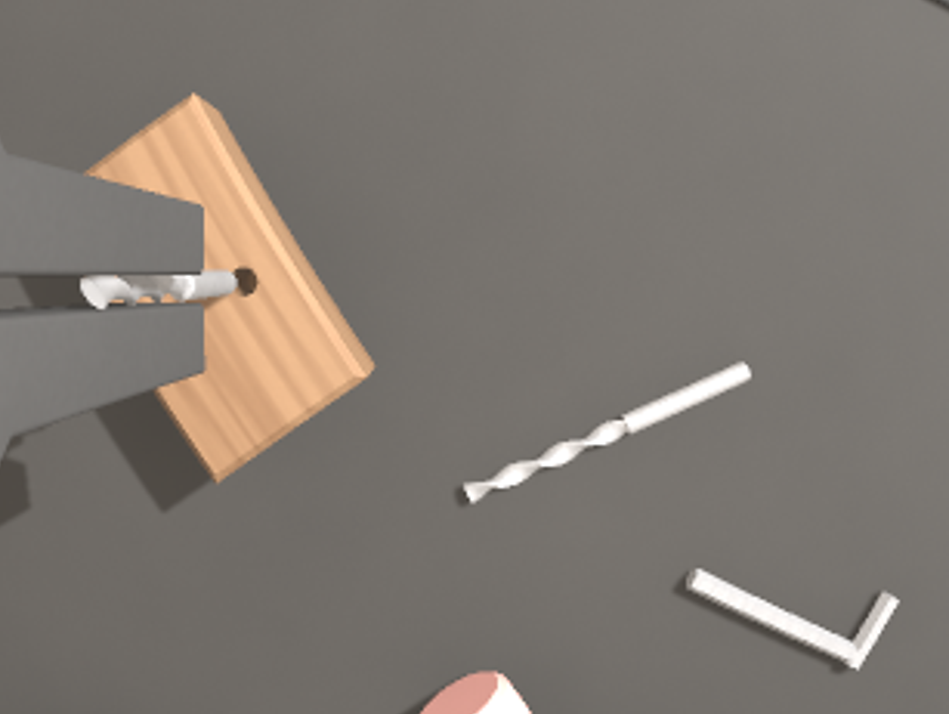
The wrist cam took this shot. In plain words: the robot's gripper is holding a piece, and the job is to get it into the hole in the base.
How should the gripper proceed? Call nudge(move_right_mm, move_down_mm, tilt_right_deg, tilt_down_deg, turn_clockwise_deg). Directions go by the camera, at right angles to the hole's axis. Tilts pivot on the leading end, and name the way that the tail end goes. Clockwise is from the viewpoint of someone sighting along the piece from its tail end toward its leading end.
nudge(2.5, -0.1, 0, 0, 0)
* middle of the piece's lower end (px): (225, 282)
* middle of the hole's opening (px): (243, 281)
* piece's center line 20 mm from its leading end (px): (185, 285)
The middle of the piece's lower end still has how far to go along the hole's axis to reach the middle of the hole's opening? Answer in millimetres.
Can't tell exactly from nearly end-on: probably 0 to 5 mm. A look from the side would settle it.
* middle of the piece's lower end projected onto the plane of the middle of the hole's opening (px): (226, 282)
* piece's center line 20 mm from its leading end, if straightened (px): (185, 285)
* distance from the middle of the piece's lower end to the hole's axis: 2.5 mm
